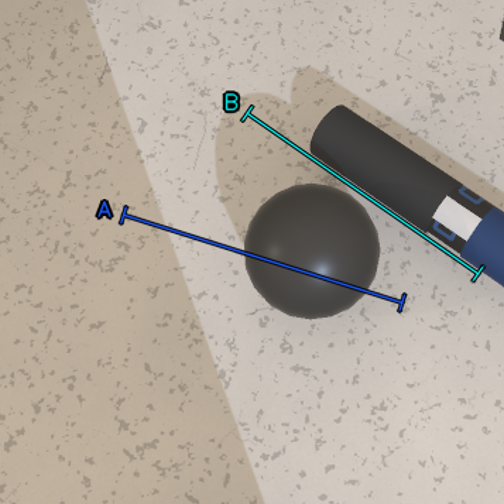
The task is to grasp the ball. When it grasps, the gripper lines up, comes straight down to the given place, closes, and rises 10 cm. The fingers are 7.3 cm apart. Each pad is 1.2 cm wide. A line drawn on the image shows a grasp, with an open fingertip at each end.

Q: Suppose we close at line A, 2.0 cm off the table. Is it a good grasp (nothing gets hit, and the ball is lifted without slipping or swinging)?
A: Yes
